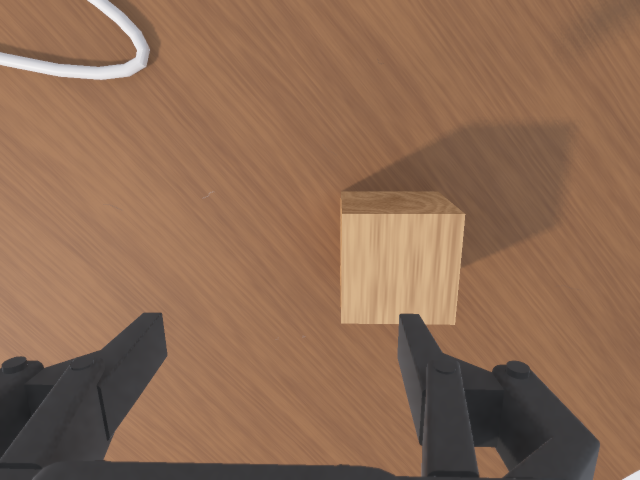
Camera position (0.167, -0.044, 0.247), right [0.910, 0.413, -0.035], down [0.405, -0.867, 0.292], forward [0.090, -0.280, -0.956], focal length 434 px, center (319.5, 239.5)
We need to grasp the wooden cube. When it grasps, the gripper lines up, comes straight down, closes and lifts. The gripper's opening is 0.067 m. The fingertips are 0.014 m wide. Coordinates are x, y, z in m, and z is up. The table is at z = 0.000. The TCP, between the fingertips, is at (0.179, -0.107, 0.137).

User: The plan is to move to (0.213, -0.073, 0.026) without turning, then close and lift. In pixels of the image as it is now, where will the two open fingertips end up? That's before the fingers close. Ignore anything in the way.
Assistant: (327, 200) and (458, 199)

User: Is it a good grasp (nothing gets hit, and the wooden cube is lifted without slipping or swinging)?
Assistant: Yes.
